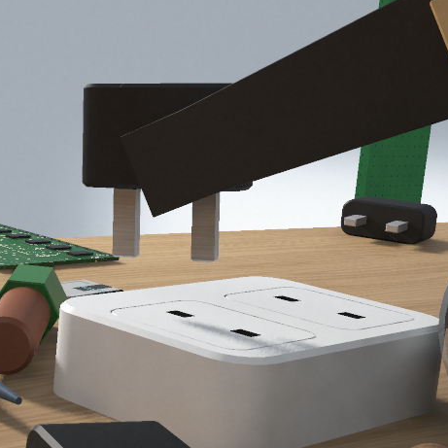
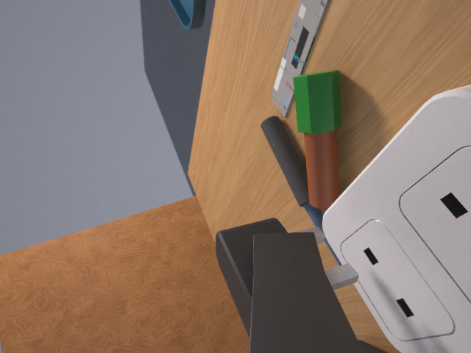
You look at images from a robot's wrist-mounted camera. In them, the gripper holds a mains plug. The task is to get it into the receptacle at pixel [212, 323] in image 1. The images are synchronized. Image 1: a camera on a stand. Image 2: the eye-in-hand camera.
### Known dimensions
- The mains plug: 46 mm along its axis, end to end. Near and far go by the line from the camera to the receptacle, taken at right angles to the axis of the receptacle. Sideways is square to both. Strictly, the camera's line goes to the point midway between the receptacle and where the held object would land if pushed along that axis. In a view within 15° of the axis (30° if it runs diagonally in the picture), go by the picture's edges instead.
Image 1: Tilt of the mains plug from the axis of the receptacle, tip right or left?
Right

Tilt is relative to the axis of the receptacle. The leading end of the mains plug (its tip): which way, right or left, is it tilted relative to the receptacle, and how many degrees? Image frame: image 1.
Right, 4°

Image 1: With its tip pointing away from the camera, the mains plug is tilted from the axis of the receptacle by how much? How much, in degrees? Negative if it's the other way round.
-4

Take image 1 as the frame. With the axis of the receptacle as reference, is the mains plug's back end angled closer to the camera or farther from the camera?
Farther

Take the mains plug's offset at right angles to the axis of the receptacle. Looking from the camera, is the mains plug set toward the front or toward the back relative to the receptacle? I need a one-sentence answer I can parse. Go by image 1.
It is set toward the back.

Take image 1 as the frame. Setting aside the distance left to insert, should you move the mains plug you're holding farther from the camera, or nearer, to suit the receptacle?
Nearer

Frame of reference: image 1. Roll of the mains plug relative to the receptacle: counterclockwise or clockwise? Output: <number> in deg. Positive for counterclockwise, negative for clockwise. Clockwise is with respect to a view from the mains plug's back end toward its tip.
24

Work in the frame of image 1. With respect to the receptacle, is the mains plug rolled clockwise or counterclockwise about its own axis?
Counterclockwise

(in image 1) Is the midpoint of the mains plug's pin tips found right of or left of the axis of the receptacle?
Left

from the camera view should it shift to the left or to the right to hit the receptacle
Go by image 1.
to the right
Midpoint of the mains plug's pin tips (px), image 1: [164, 259]
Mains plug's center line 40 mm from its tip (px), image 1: [168, 108]
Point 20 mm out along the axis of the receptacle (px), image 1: [220, 247]
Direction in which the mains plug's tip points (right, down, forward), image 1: [-0.01, 0.99, 0.11]
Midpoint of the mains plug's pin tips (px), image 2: [336, 251]
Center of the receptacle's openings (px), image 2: [387, 281]
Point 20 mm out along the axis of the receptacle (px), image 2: [349, 301]
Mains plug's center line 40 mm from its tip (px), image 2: [248, 279]
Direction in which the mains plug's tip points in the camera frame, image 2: [0.93, -0.18, 0.31]
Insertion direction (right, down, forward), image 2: [0.90, -0.27, 0.35]
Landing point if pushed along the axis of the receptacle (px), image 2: [360, 240]
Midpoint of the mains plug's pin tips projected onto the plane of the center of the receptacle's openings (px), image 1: [159, 307]

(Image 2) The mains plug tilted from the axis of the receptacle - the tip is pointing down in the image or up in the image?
Down
